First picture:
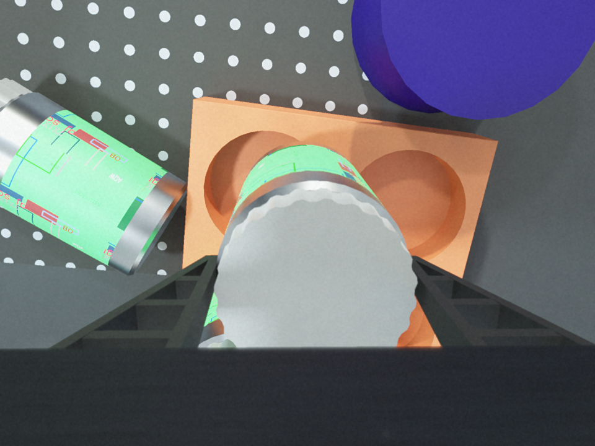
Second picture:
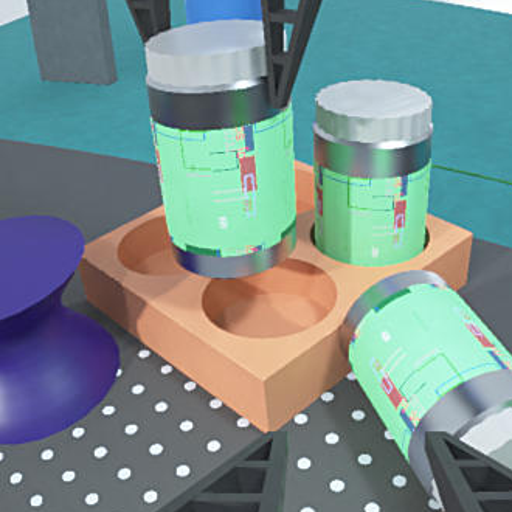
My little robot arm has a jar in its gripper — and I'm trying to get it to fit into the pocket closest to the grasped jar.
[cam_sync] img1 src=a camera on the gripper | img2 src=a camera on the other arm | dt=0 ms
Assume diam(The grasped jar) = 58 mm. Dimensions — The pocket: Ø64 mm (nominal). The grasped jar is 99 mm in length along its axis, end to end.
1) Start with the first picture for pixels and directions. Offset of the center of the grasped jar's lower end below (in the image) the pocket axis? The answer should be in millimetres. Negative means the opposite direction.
-1
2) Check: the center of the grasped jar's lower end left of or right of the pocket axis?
right
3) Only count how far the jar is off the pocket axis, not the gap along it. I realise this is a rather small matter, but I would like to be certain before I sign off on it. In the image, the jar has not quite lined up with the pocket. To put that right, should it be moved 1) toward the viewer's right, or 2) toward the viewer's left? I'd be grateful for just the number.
2
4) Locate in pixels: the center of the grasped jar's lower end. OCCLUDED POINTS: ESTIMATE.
(302, 202)
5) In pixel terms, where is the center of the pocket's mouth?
(266, 193)
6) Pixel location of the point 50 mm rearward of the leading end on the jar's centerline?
(307, 237)
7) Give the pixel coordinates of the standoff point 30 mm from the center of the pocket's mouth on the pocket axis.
(263, 209)
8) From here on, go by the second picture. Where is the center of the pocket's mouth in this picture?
(269, 294)
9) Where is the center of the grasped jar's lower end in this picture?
(234, 245)
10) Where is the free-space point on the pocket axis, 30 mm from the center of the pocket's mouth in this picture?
(264, 240)
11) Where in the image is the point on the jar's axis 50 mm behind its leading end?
(224, 147)
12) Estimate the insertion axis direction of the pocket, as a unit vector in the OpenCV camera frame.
[0.00, 0.71, 0.70]
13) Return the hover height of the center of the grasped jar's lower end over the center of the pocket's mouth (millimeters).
21 mm
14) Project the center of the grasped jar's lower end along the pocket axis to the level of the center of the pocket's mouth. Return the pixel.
(238, 283)
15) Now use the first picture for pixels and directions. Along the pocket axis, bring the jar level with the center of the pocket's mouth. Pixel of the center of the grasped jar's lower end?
(301, 191)
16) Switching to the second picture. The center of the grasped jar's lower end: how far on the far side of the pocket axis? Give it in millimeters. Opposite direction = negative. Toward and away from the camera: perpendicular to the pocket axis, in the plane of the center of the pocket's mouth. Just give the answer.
12
